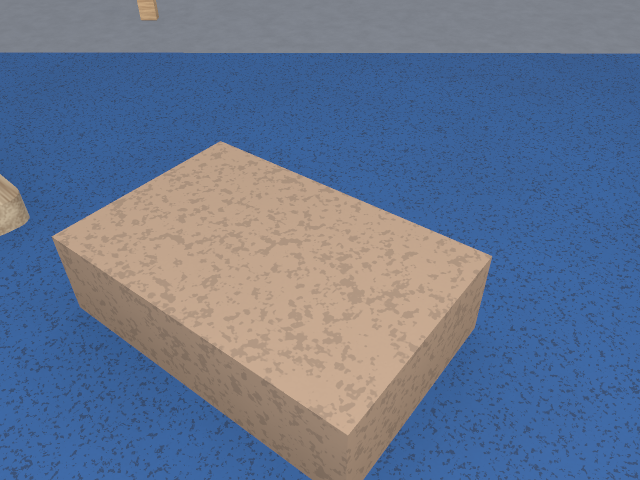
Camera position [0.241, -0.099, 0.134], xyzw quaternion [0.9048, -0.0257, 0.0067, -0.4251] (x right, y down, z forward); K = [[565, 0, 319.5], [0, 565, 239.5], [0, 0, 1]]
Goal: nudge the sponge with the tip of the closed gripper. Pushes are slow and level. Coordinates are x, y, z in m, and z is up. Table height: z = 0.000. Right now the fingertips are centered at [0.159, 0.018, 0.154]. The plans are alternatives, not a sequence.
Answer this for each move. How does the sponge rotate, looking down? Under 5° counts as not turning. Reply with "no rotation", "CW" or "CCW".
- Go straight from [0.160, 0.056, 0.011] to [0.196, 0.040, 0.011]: no rotation
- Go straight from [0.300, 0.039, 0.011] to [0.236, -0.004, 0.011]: CW
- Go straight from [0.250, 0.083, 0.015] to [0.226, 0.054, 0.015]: CCW
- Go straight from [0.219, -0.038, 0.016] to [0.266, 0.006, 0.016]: CCW
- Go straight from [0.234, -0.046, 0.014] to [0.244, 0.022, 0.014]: CCW
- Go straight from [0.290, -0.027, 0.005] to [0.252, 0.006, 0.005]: no rotation
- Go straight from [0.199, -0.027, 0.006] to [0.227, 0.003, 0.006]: CCW
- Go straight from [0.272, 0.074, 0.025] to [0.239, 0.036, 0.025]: no rotation
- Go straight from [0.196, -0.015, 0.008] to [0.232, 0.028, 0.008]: no rotation
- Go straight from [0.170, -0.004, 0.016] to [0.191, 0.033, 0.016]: CW
